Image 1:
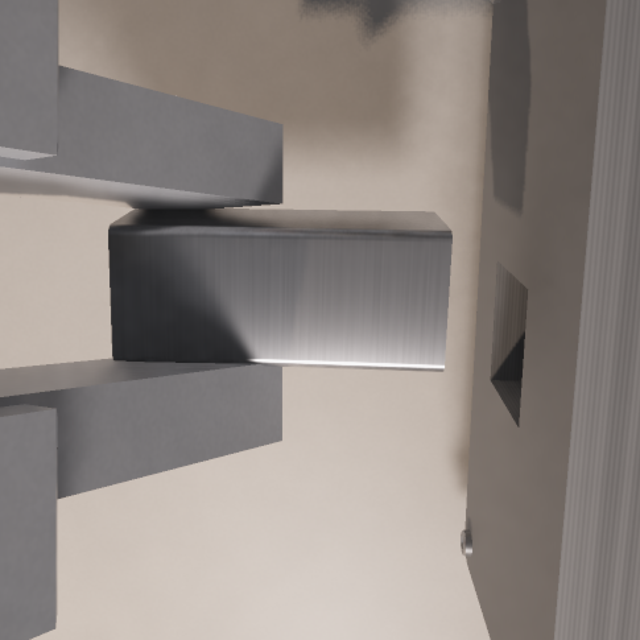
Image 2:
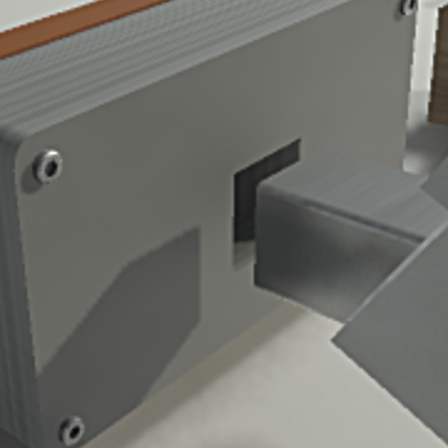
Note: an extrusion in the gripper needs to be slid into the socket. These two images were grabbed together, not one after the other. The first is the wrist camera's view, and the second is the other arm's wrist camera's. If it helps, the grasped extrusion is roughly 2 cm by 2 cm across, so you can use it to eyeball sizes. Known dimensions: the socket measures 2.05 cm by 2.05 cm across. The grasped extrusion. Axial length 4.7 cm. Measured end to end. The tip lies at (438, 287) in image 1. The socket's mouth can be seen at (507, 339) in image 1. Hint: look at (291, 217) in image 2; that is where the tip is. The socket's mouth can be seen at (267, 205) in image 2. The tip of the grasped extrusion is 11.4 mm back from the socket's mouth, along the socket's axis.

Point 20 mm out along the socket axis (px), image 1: (375, 337)
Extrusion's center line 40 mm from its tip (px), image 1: (169, 281)
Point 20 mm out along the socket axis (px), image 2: (362, 237)
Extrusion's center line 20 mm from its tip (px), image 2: (397, 255)
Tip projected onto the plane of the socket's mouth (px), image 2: (237, 198)
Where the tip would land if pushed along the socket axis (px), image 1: (518, 288)
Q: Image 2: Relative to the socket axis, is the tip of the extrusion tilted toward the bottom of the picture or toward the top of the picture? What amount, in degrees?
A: Up, 1°
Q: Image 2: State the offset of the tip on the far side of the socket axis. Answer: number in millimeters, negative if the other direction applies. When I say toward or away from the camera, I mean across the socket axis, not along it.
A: -10.4
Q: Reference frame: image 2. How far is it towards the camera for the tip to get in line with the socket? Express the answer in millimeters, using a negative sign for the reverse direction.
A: -10.4
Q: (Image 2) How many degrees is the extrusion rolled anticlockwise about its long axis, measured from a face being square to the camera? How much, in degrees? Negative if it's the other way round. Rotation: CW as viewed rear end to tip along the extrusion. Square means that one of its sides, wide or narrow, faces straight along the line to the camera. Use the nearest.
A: +32
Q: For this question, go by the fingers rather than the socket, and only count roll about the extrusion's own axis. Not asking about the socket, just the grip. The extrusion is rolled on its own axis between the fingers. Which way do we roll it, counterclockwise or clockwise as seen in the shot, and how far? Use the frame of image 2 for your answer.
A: Counterclockwise, 13°
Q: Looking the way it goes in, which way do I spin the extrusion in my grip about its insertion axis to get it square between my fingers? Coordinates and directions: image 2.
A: Counterclockwise
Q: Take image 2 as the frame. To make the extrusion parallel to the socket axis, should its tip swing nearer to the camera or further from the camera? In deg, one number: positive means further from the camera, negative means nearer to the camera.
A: -1
